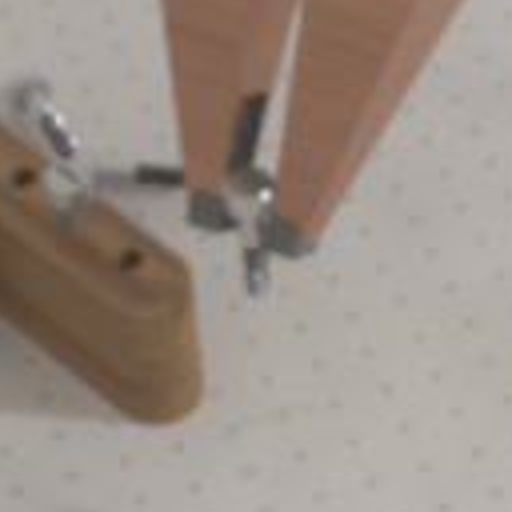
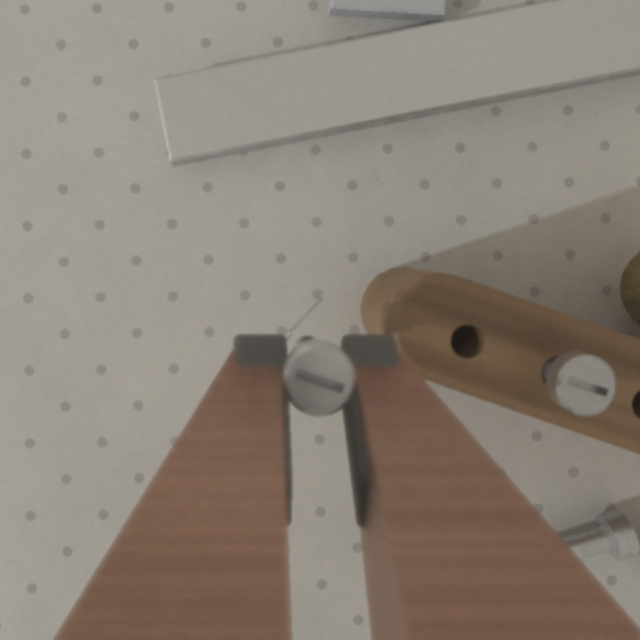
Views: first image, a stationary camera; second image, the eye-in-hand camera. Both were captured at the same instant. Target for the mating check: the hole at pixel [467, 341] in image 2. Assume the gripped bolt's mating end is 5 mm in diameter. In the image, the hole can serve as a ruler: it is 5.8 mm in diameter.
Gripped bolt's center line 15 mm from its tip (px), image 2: (313, 365)
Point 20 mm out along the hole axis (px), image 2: (507, 360)
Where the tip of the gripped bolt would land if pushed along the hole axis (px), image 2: (306, 347)
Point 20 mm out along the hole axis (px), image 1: (118, 181)

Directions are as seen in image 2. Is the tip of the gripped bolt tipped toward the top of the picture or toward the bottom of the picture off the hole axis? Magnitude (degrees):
0 deg
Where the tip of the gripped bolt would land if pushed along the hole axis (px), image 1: (256, 299)
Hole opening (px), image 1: (129, 259)
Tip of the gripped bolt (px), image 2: (307, 349)
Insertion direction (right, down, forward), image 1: [0.03, 0.58, 0.82]
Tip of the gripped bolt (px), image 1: (256, 288)
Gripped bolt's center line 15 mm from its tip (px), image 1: (251, 230)

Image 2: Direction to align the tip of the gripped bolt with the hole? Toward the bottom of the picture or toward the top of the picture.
Up

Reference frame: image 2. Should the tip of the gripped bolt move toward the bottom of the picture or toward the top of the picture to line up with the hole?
Up

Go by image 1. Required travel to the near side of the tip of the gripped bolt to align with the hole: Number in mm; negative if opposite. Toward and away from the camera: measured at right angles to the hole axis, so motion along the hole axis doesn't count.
-14.3

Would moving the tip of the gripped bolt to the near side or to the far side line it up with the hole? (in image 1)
Far side
